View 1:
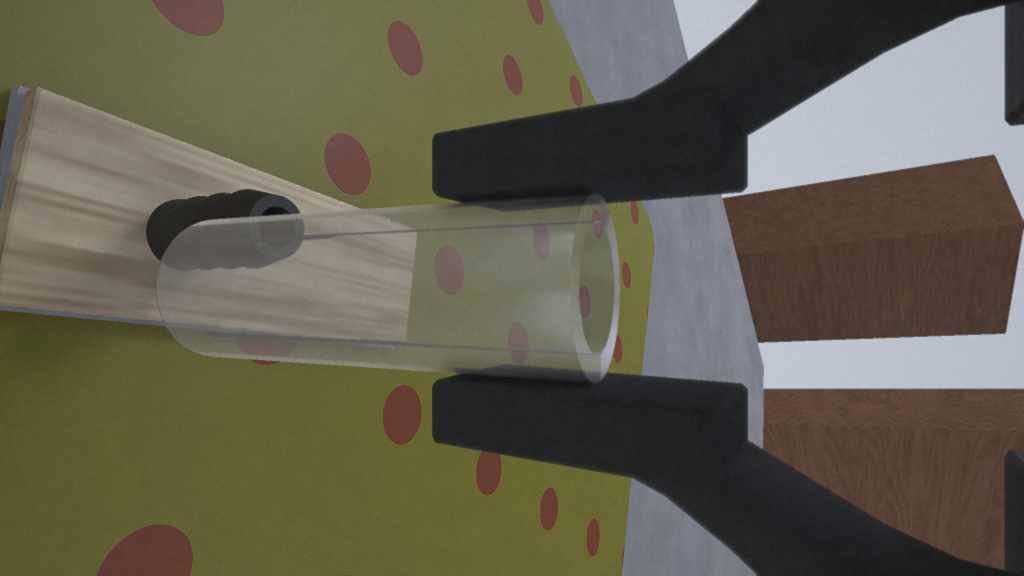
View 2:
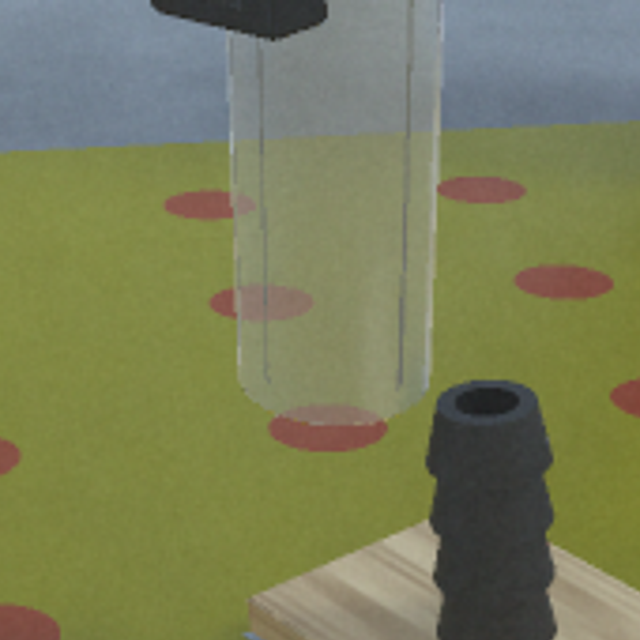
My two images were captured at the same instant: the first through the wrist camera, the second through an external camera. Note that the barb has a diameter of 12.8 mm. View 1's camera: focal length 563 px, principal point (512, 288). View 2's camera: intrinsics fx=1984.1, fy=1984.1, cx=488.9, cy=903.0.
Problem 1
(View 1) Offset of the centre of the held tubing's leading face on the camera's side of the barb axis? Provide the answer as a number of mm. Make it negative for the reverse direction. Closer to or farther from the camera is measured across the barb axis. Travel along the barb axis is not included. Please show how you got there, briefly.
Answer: View 1: leading end at (220, 288), barb at (277, 226)
View 2: leading end at (334, 377), barb at (486, 401)
Let g be the gap along the axis, d the offset away from view 1's camera, and s the offset downward in view 1
s ≈ 8.5 mm
In view 1 it looks -8.2 mm out along the axis: 0.6 g + 0.8 d - 0.06 s = -8.2
In view 2 it looks 3.0 mm out along the axis: 0.9 g - 0.26 d - 0.34 s = 3.0
Solving: g = 3.1 mm, d = -11.9 mm
=> +11.9
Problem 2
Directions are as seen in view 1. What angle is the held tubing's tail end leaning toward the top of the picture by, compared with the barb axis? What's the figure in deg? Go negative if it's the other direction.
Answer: -1
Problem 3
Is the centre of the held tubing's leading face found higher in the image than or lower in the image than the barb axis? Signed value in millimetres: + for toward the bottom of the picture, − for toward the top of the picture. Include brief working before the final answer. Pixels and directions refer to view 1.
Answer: Leading end at (220, 288), barb at (277, 226)
Gap along the axis ≈ 3.1 mm
Pushed straight on, it lands at (207, 288)
Its miss has a component of 57.7 px toward the bottom of the picture
Scale that way ≈ 6.79 px/mm
Offset = 57.7 / 6.79 = 8.5 mm
=> +8.5
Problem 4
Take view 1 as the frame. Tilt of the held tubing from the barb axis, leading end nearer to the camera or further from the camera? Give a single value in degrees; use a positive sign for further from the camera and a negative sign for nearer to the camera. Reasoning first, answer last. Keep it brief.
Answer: If it were straight, the held tubing would be seen about 32° from end-on
It's seen about 39° from end-on
Its tail end leans 39 - 32 = 7° further from the camera, so its leading end points nearer to the camera
=> -7
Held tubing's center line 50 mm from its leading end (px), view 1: (572, 287)
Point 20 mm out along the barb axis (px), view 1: (371, 218)
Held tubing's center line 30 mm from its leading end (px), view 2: (335, 67)
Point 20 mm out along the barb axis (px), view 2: (478, 198)
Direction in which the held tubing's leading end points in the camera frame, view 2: [-0.06, 0.71, 0.70]
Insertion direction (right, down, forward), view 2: [0.04, 0.77, 0.64]
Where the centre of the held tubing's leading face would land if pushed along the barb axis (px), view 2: (337, 406)
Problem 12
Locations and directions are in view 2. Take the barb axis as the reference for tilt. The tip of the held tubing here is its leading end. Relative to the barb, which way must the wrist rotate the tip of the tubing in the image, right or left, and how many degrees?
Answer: Right, 5 degrees
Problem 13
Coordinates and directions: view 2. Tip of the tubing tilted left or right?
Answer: Left
